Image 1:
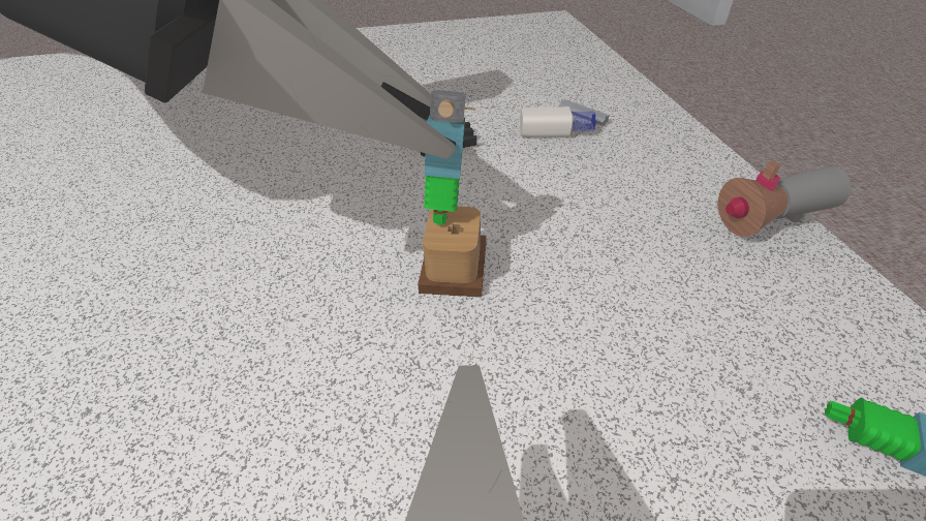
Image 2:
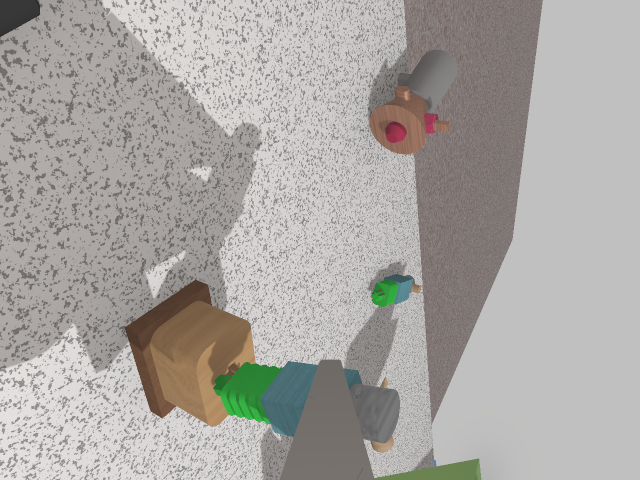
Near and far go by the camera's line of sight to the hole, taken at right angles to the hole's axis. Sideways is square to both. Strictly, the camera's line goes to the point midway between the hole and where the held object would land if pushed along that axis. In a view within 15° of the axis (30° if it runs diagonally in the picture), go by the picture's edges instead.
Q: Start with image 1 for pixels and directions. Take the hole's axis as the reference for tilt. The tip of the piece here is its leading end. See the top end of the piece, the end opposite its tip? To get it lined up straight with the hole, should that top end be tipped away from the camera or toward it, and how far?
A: Toward the camera, 15 degrees.
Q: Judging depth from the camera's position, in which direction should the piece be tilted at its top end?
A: Toward the camera's position
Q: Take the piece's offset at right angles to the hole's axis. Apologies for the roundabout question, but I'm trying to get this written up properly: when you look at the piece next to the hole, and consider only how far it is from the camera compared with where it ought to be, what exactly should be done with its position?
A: Move it closer to the camera
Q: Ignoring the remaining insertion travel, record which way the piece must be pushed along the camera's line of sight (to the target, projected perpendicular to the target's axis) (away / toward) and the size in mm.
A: Toward, 3 mm
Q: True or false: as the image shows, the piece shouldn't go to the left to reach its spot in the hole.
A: True
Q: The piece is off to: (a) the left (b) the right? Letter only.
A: a
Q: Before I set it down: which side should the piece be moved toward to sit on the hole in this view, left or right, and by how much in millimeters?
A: Right, 7 millimeters
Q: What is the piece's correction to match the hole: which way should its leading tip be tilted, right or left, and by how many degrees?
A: Right, 7 degrees
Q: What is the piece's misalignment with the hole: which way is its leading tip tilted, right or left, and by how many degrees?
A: Left, 7 degrees
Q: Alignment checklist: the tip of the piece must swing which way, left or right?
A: right
